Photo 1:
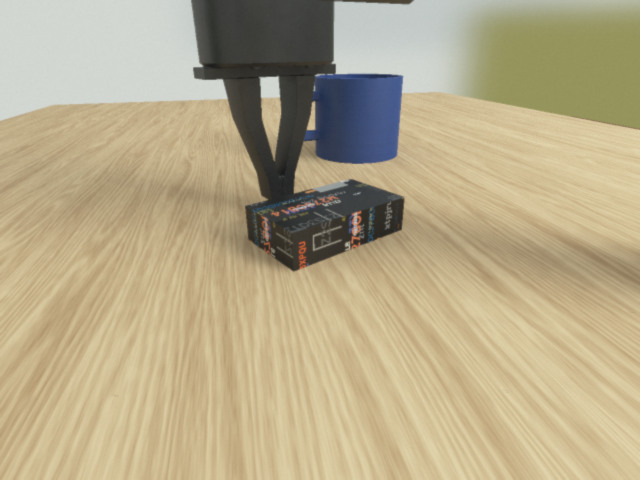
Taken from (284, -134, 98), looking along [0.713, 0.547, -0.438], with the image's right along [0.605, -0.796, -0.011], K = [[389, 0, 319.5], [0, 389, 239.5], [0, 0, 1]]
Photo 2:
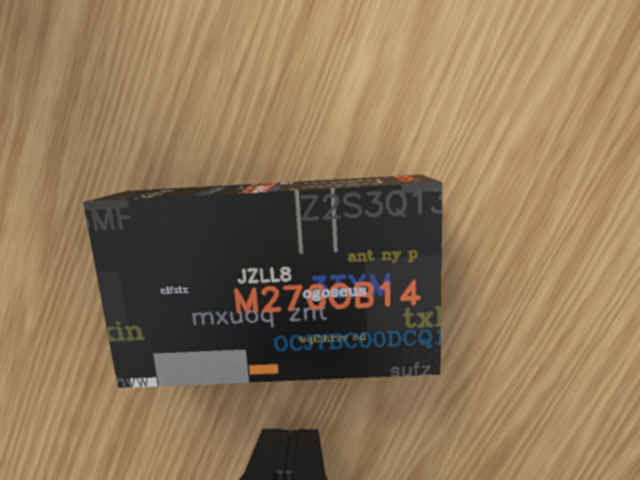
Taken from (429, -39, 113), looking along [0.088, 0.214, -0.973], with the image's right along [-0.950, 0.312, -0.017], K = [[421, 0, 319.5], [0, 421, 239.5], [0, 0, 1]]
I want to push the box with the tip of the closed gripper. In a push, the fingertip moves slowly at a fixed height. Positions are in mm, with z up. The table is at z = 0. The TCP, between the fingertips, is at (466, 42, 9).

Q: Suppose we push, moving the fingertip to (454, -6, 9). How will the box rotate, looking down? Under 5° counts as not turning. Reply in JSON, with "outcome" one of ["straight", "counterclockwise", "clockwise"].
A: {"outcome": "straight"}
